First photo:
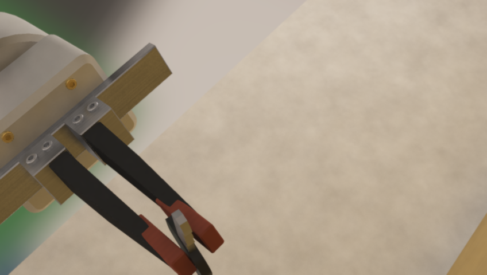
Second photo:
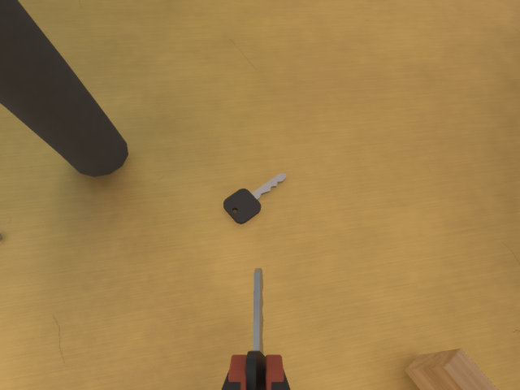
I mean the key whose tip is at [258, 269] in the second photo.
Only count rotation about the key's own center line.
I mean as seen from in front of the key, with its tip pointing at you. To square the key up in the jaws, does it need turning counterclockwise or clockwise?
counterclockwise
